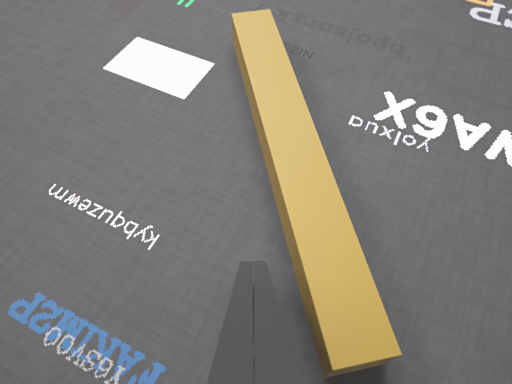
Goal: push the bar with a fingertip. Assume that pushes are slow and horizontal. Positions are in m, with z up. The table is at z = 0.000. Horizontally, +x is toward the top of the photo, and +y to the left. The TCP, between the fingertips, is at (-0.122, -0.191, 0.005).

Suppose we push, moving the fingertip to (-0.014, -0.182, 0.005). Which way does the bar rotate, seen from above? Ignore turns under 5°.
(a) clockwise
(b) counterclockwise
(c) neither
c
